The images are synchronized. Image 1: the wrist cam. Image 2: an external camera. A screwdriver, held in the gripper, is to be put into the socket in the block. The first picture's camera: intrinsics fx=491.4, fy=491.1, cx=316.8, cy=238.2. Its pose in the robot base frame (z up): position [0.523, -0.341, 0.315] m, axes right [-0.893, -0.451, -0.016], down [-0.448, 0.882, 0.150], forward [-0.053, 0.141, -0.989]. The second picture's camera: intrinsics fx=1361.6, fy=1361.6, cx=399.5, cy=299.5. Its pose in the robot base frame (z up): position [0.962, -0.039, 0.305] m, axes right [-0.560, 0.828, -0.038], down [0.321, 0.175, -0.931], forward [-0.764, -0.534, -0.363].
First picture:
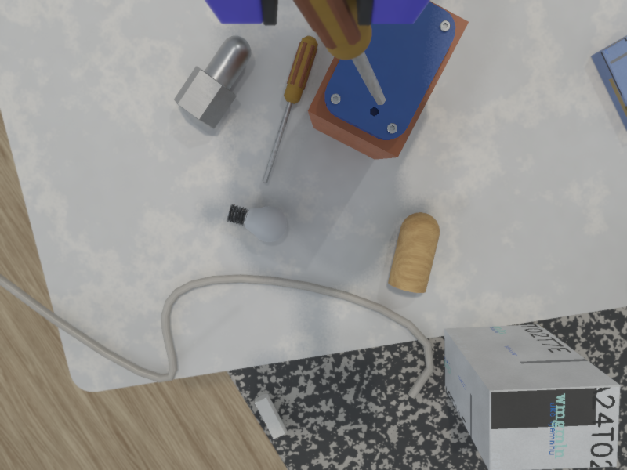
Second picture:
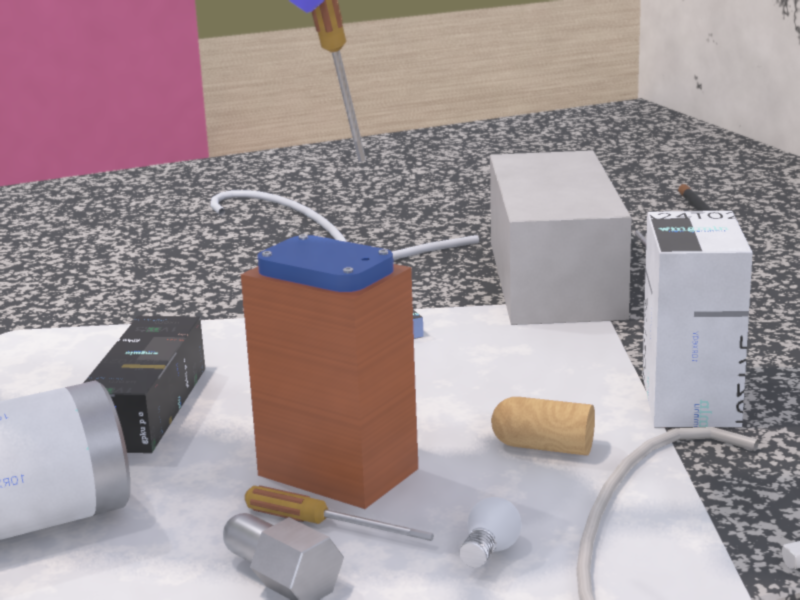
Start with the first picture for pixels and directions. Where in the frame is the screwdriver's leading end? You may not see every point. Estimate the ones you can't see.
(380, 100)
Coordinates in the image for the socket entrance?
(374, 111)
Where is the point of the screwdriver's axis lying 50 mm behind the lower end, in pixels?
(350, 41)
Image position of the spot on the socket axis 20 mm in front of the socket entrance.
(379, 105)
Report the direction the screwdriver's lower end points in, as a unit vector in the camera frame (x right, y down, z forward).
[0.26, -0.01, 0.97]
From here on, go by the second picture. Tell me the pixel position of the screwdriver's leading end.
(362, 160)
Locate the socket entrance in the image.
(365, 259)
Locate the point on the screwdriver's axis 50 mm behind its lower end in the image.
(335, 51)
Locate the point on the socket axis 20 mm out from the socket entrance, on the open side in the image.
(363, 215)
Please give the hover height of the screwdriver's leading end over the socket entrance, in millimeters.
44.8 mm
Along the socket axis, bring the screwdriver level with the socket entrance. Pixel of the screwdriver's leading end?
(367, 261)
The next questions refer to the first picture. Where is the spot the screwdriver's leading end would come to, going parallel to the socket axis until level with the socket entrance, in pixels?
(368, 114)
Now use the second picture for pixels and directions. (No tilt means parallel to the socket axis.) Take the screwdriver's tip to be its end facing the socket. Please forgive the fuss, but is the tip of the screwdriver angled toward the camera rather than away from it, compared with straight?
No
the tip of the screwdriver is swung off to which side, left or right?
right
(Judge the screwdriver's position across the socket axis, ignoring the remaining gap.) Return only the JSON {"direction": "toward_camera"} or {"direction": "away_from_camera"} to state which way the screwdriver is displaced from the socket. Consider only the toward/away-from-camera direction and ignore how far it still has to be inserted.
{"direction": "toward_camera"}
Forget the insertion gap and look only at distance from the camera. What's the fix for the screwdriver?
Move it away from the camera.
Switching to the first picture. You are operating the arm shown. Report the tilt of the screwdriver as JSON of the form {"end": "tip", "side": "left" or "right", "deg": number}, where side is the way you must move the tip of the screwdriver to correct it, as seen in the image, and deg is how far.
{"end": "tip", "side": "left", "deg": 14}
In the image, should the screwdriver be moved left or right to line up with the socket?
Right
